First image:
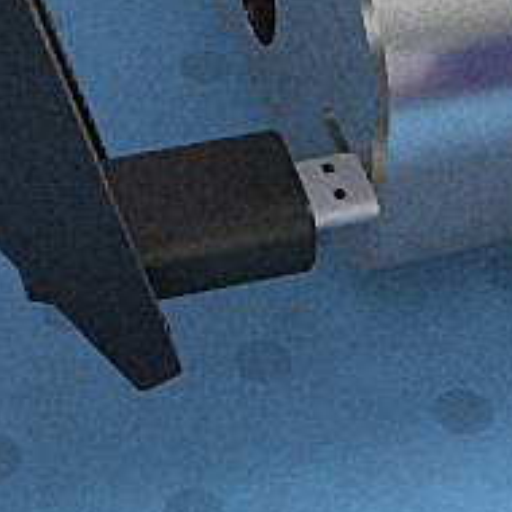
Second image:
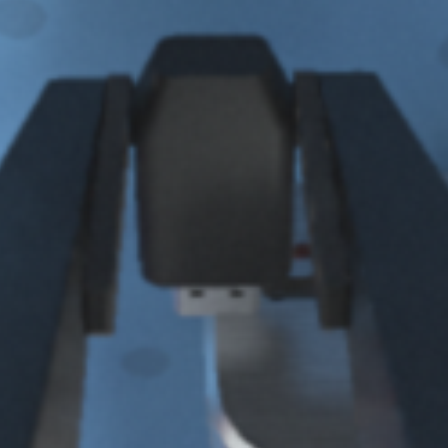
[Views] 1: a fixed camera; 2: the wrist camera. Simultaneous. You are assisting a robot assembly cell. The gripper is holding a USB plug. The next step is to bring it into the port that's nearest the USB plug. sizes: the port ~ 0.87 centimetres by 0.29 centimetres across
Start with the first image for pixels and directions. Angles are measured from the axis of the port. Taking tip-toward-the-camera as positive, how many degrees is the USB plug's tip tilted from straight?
2 degrees
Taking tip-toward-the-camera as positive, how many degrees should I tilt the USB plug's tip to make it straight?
-2 degrees
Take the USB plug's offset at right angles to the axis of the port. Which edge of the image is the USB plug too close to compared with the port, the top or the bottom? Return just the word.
bottom
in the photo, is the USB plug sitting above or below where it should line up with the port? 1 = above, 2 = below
2
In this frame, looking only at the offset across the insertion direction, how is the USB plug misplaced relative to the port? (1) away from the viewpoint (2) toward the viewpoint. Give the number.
2
